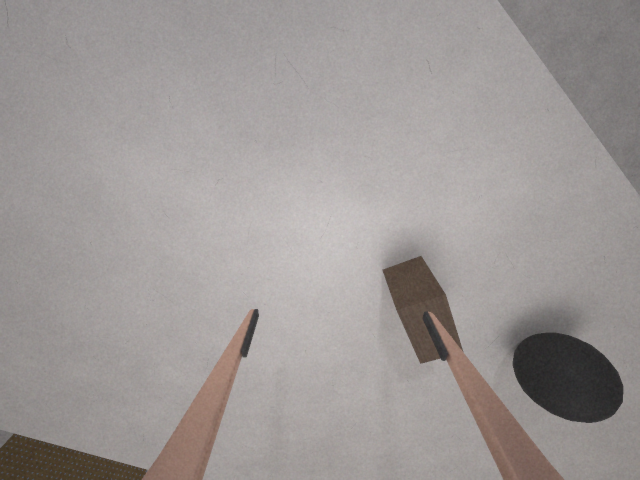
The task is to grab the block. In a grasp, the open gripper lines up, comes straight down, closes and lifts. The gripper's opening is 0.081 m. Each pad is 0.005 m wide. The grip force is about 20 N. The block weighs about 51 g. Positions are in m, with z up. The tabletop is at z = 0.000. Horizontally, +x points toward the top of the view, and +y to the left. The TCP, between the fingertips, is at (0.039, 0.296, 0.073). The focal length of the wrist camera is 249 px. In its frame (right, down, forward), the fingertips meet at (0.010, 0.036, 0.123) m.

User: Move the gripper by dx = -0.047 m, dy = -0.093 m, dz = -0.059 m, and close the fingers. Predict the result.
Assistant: A finger hits the block on the way in.

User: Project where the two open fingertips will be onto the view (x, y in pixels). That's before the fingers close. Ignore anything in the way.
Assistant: (399, 301) and (503, 303)
